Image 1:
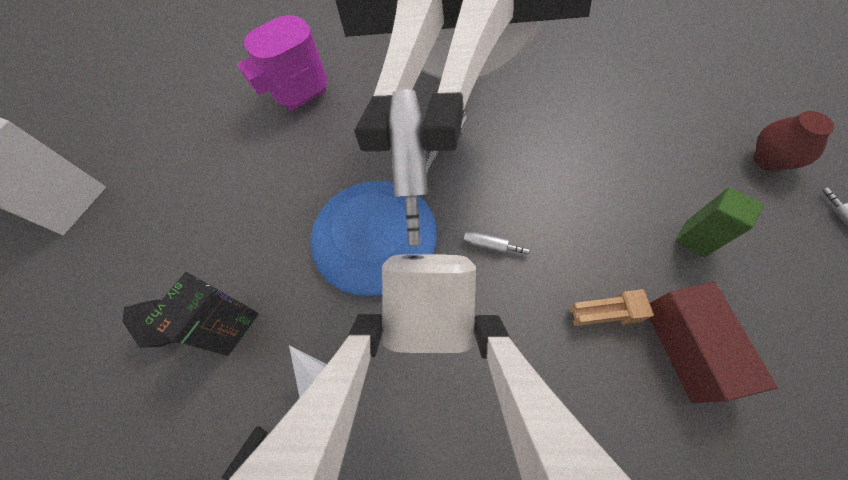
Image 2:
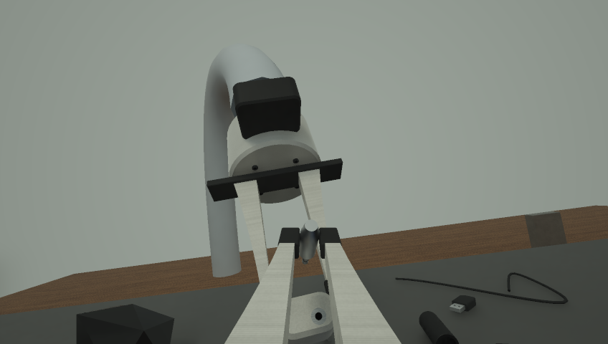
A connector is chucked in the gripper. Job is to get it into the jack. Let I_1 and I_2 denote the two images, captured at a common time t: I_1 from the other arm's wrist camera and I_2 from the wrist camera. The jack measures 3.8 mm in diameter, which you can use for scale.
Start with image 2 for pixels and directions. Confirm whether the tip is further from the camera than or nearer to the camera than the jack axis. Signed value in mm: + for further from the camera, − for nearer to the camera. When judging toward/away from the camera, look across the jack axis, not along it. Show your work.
Image 2: tip at [305, 261], jack at [318, 316]
Image 1: tip at [414, 245], jack at [413, 257]
Let g be the gap along the axis, d the offset away from image 2's camera, and s the offset to the right in image 2
s ≈ -8.5 mm
In image 2 it looks 25.2 mm out along the axis: 0.21 g + 0.97 d + 0.12 s = 25.2
In image 1 it looks 3.3 mm out along the axis: 0.98 g - 0.2 d + 0.07 s = 3.3
Solving: g = 9.1 mm, d = 25.1 mm
Answer: 25.1
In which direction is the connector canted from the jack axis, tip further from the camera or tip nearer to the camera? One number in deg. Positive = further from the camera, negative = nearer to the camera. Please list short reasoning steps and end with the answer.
If it were straight, the connector would be seen about 22° from end-on
It's seen about 22° from end-on
Its tail end leans 22 - 22 = 0°
Answer: 0
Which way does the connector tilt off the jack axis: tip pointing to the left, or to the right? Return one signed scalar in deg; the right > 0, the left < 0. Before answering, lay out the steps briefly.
Tip at [305, 261]
30 mm back along its center line: [309, 236]
If it were straight, that would be at [304, 236]
The difference has a component of 4.7 px to the right
At about 2.1 px/mm, that's 4.7 / 2.1 = 2.2 mm
Its tail end leans asin(2.2 / 30) = 4° that way, so its tip points to the left
Answer: -4
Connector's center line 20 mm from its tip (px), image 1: [409, 172]
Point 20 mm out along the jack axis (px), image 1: [413, 200]
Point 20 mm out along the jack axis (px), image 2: [320, 305]
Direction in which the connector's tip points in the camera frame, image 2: [-0.07, 0.65, 0.75]
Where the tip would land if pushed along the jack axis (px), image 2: [305, 267]
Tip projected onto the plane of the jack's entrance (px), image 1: [414, 277]
